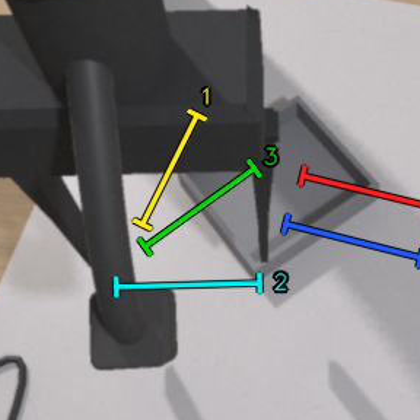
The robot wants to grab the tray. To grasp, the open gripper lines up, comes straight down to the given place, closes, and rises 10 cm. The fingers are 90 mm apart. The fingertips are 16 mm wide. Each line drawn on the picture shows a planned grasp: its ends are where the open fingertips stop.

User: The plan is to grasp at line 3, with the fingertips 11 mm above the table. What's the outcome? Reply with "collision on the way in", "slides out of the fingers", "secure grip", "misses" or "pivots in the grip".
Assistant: secure grip
